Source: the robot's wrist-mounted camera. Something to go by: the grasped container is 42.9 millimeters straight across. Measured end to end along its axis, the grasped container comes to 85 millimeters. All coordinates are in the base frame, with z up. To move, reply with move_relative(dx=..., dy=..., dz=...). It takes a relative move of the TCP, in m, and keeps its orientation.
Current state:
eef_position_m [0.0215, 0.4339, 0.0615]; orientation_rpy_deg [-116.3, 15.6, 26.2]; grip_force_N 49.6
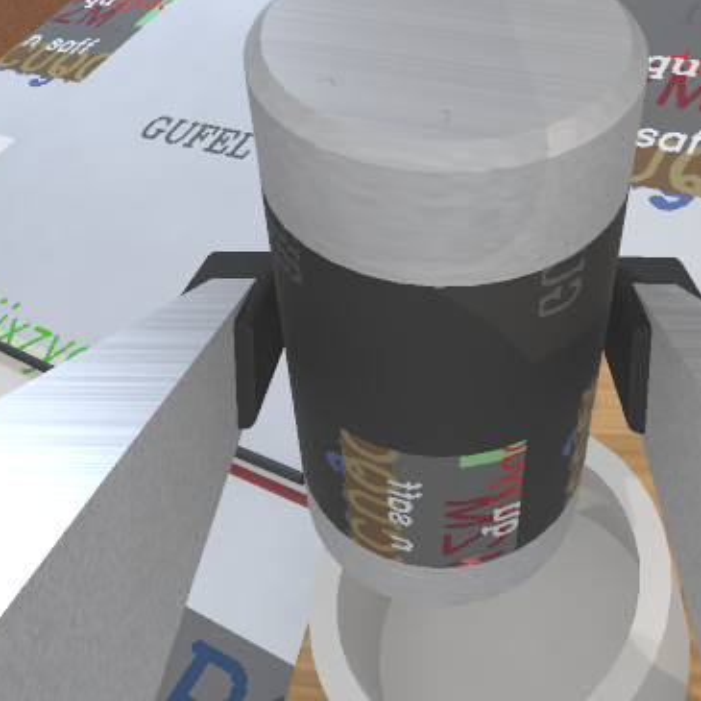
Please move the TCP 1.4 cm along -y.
move_relative(dx=0.0000, dy=-0.0140, dz=0.0000)
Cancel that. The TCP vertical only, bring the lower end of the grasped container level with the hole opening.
move_relative(dx=0.0000, dy=0.0000, dz=-0.0193)
